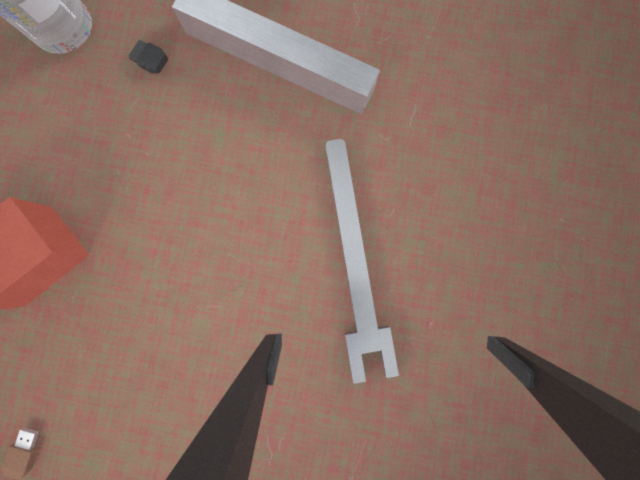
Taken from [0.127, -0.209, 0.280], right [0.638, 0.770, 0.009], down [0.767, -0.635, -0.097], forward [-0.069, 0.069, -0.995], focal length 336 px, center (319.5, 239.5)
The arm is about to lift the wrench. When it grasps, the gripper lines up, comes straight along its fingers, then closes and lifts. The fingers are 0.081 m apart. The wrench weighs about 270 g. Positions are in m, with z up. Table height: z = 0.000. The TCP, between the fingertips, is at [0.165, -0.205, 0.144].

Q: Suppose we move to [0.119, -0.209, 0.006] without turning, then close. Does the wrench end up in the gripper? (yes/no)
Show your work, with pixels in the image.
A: Open fingertips: [259, 264] and [359, 266]
Their height above the table: 0.006 m
Way in: a finger hits the wrench at [360, 269].
Answer: no
